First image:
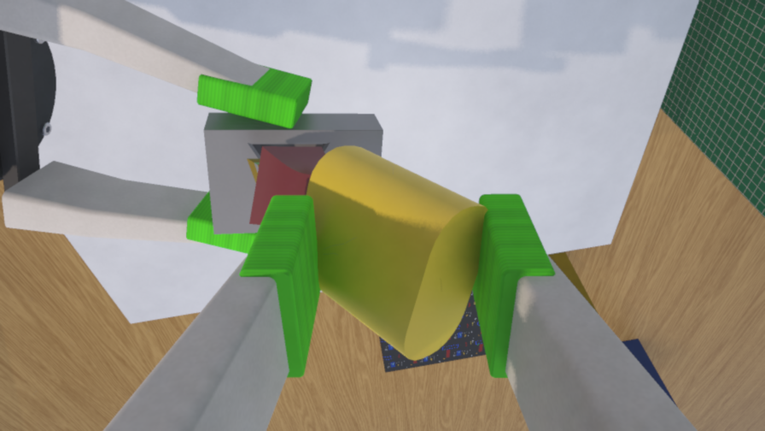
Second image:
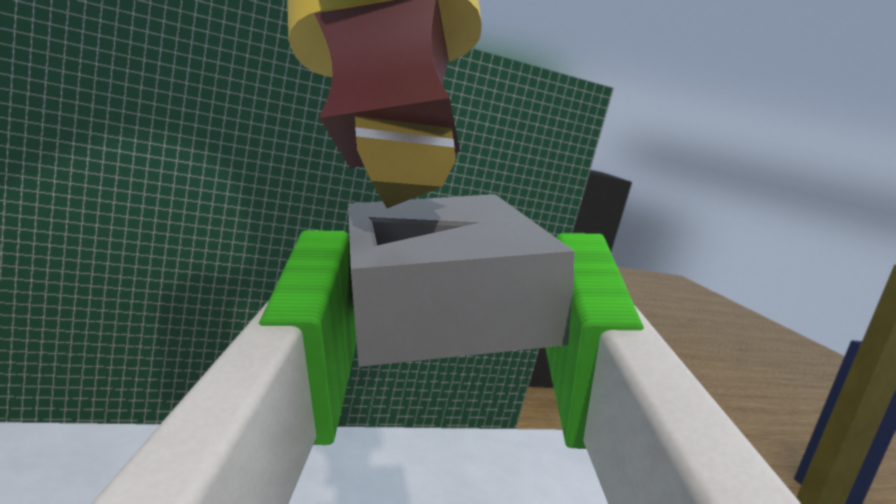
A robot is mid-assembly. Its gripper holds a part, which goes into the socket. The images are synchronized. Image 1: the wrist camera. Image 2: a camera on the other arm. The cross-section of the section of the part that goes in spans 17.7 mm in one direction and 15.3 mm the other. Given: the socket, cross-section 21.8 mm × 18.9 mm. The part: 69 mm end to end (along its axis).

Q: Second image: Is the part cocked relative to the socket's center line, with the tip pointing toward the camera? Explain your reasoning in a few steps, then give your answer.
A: If it were straight, the part would be seen about 80° from end-on
It's seen about 114° from end-on
Its rear end leans 114 - 80 = 34° away from the camera, so its tip points toward the camera
Answer: yes
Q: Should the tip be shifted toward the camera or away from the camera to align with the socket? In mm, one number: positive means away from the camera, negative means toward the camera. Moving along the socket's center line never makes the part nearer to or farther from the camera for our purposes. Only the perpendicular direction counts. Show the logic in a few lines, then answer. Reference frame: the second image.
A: The second image: tip at [400, 192], socket at [407, 227]
The first image: tip at [264, 170], socket at [289, 164]
Let g be the gap along the axis, d the offset away from the second image's camera, and s the offset to the right in the second image
s ≈ -1.0 mm
In the second image it looks 6.1 mm out along the axis: 0.97 g + 0.23 d = 6.1
In the first image it looks -7.4 mm across the axis (right is positive): 0.99 d - 0.15 s = -7.4
Solving: g = 8.1 mm, d = -7.6 mm
Answer: 7.6
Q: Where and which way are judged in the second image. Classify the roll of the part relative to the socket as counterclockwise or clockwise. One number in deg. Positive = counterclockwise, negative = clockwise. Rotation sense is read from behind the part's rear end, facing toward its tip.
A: -13
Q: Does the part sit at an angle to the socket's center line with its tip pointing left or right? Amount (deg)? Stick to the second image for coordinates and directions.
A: right, 2°
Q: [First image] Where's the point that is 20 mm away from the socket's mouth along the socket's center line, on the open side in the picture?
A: [292, 193]
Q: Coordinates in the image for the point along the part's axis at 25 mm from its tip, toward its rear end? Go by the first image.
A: [317, 204]
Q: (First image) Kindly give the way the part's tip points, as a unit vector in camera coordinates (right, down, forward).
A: [-0.70, -0.40, 0.60]
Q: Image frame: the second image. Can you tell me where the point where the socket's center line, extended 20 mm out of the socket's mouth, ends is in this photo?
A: [402, 119]
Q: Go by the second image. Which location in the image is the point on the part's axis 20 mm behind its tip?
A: [391, 92]
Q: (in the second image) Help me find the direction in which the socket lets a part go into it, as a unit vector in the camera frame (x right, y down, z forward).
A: [0.03, 0.96, 0.27]
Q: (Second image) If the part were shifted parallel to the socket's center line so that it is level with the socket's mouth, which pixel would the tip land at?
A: [402, 237]
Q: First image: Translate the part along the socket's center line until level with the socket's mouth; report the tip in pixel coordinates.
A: [264, 159]
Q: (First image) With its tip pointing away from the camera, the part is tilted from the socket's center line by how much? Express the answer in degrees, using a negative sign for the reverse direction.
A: -1
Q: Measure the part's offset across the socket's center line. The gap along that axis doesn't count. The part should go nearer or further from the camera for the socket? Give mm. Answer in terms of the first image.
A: Further, 1.7 mm.
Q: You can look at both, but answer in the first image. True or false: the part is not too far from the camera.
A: True
